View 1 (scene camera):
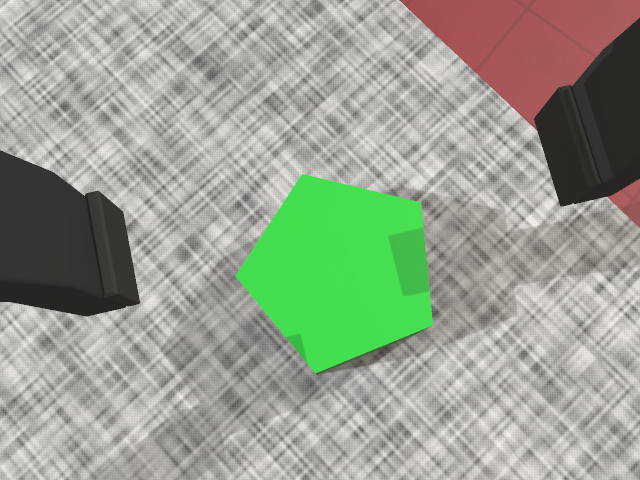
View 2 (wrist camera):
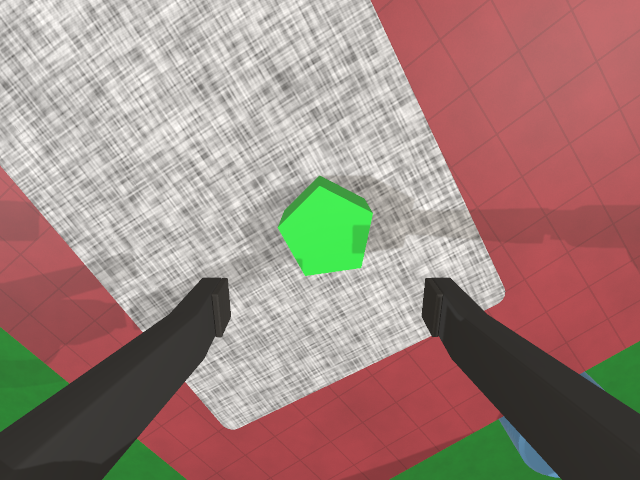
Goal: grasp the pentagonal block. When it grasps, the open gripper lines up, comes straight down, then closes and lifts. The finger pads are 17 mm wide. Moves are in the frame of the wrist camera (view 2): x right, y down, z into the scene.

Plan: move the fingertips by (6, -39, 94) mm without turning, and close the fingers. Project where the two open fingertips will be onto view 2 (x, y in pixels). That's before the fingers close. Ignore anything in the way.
(274, 215) and (390, 215)

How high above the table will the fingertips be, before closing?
19 mm

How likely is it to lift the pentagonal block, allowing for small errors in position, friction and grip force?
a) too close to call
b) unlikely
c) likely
c
